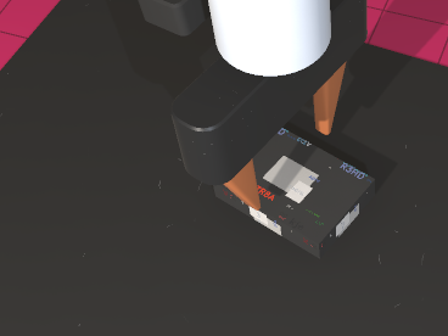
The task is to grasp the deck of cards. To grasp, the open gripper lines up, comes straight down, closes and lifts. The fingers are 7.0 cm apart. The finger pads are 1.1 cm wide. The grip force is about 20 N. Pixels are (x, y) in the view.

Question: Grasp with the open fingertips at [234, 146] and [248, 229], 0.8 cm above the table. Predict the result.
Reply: It slips out as the fingers close.
